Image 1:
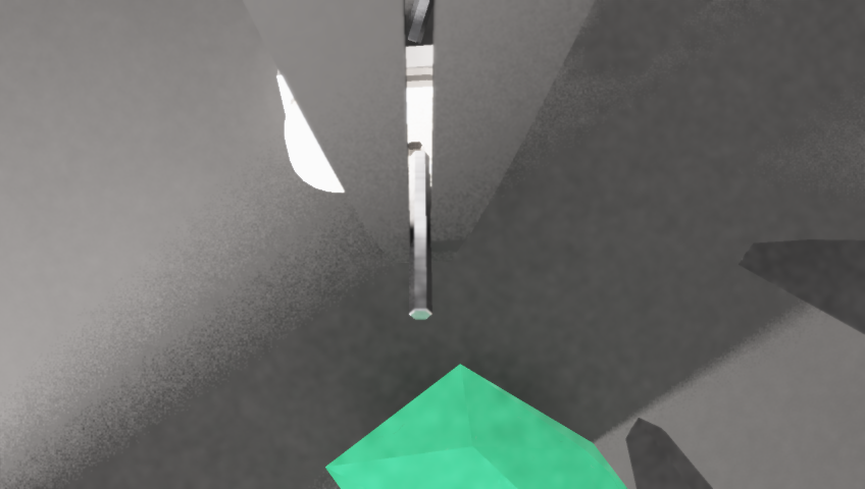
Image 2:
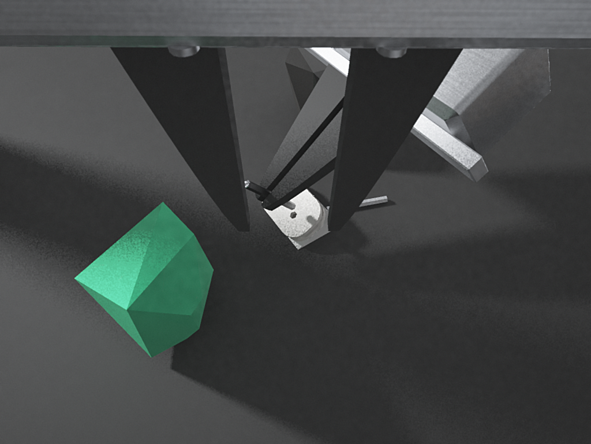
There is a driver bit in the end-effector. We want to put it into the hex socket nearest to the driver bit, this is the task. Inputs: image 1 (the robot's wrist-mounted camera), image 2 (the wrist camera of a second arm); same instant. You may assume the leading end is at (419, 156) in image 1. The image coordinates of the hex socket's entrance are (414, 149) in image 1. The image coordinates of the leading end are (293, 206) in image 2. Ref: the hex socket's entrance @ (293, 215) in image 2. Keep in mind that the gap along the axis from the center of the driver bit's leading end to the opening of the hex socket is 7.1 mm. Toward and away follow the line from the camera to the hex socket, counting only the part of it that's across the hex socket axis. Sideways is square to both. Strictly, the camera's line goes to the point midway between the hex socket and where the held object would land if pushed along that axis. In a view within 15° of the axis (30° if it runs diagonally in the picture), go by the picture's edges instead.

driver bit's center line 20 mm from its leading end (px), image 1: (420, 237)
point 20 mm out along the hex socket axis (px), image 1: (418, 212)
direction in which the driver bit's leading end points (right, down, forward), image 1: [-0.01, -0.82, 0.57]
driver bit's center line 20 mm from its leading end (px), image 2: (269, 195)
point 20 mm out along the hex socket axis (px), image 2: (275, 200)
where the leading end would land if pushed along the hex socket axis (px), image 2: (298, 211)
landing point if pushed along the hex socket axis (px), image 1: (418, 135)

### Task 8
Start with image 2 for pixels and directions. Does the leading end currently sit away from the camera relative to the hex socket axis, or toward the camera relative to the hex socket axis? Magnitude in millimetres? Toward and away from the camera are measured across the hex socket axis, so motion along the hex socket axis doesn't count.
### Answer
1.4 mm toward

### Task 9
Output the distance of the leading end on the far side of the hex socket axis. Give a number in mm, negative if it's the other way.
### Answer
-1.4

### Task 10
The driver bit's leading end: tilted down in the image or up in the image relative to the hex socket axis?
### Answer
up

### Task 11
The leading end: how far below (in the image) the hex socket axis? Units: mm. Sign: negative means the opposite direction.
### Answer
-3.3

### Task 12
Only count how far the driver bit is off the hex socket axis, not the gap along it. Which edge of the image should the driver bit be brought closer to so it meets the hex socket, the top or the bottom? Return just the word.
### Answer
bottom

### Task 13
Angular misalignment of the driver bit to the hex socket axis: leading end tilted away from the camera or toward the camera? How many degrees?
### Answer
4 deg toward

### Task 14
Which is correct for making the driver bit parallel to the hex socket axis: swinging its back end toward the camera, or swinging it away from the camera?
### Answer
toward

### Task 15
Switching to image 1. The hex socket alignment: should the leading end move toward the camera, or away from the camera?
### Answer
away
